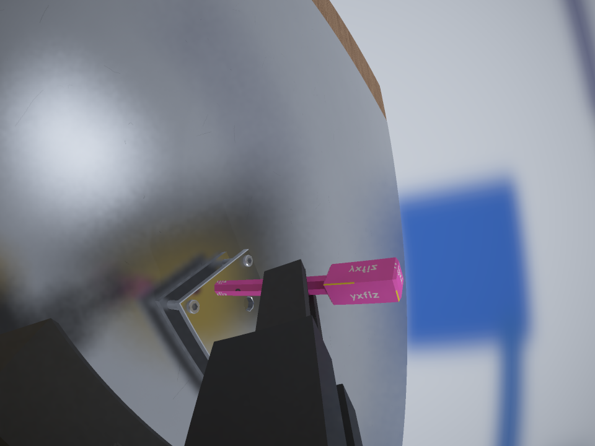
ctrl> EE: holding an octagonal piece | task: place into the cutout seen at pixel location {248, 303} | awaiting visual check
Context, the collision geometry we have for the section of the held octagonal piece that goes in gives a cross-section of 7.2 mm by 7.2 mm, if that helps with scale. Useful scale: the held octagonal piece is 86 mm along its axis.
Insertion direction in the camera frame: [-0.85, 0.15, 0.51]
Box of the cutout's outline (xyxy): [244, 296, 253, 310]
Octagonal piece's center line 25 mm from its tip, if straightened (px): [258, 287]
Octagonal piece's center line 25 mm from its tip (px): [258, 287]
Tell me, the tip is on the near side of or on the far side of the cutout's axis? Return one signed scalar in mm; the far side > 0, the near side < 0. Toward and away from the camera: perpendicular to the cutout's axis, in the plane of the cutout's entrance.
-32
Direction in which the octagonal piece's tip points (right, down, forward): [-0.85, 0.15, 0.51]
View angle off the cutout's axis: 48°
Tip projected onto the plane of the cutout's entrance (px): [207, 288]
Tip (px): [219, 288]
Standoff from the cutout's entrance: 10 mm
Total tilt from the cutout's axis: 0°
